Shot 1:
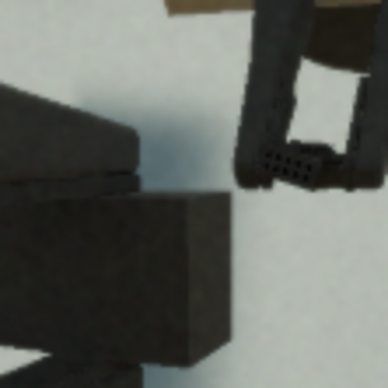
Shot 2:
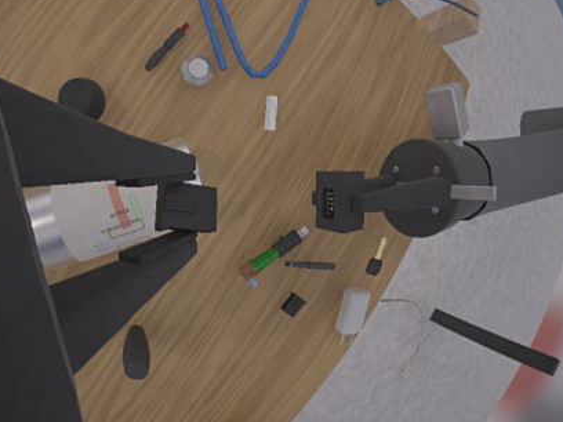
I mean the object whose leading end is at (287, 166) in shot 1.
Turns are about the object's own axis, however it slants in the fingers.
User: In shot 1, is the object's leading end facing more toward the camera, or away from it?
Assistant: toward
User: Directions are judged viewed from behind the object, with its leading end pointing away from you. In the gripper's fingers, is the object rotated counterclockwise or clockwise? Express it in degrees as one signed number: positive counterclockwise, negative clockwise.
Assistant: +16
